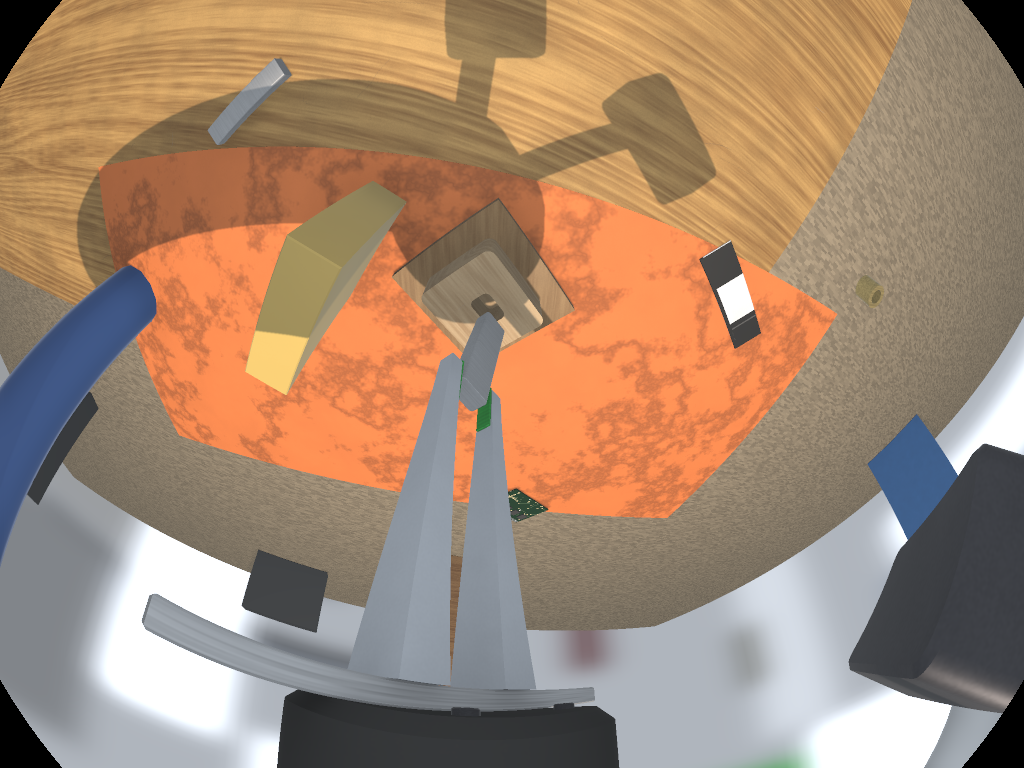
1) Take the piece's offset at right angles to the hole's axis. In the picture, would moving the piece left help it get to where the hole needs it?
Yes

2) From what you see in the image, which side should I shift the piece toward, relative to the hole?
The left

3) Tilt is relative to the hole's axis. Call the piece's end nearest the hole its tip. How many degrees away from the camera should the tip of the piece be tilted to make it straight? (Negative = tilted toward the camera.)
-6°

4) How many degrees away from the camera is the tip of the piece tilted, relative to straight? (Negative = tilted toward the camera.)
6°

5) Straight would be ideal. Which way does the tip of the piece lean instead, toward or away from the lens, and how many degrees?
Away from the lens, 6°

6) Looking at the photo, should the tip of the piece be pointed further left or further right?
It should be pointed further left.
